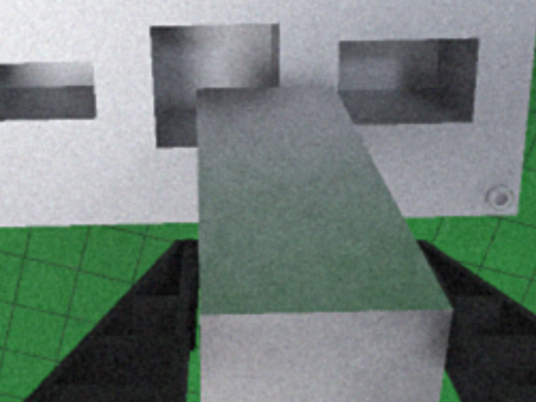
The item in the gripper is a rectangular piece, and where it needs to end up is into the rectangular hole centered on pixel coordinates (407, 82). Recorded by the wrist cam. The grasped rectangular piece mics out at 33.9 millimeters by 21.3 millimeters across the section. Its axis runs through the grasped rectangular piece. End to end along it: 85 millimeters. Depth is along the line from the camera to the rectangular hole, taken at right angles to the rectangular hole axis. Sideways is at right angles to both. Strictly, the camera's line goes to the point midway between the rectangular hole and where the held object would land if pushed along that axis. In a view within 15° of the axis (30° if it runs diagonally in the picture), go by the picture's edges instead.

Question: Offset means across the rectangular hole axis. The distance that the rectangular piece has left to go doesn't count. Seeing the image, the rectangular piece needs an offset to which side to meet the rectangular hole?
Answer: The right
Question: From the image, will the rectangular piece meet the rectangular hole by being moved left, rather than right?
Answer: No
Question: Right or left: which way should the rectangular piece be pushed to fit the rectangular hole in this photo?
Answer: It should be pushed to the right.
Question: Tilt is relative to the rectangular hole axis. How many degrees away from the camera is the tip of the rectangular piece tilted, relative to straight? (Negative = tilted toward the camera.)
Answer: -5°
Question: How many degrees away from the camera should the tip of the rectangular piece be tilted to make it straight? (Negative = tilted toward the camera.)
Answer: 5°
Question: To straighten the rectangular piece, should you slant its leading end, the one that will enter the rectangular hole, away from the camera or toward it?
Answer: away
